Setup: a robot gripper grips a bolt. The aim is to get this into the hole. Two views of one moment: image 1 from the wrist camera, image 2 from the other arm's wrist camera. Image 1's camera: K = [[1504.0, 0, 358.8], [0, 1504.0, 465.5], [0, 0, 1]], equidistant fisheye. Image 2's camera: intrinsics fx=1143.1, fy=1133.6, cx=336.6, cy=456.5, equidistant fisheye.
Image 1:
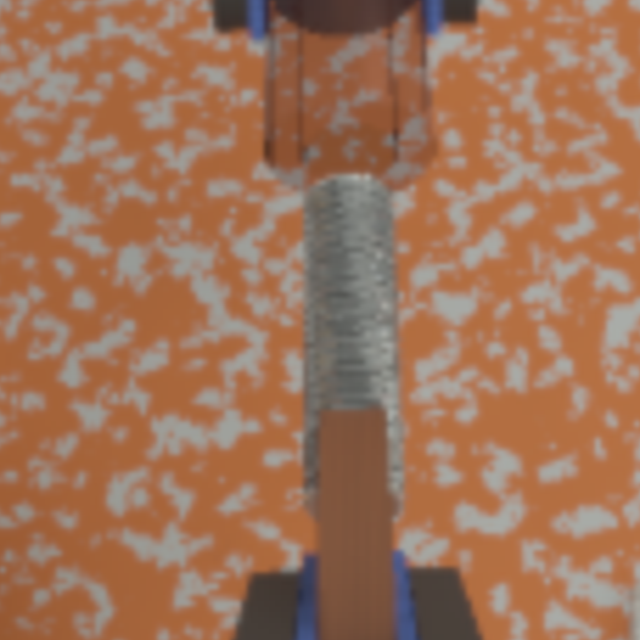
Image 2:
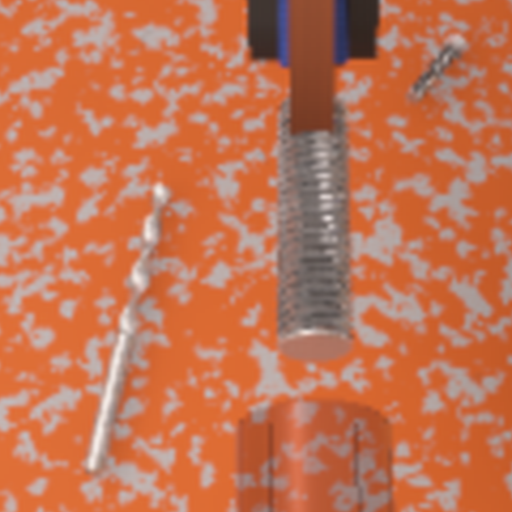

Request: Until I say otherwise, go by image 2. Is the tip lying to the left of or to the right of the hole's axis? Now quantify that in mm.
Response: Right, 0.3 mm

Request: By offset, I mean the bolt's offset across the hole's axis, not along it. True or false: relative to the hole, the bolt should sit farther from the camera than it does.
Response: True

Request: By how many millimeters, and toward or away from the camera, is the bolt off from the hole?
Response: 2.5 mm toward the camera.
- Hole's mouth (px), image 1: (349,154)
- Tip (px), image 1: (348,200)
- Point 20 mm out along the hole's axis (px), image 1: (356,341)
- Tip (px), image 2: (315,348)
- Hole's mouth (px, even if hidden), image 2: (313,424)
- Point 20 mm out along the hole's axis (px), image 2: (310,249)
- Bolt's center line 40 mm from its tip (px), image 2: (312,35)
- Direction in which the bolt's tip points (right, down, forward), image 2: [0.02, 0.96, -0.29]
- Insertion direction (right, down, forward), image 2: [0.03, 0.95, -0.30]
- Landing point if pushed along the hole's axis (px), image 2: (316,415)
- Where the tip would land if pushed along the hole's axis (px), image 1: (346,136)
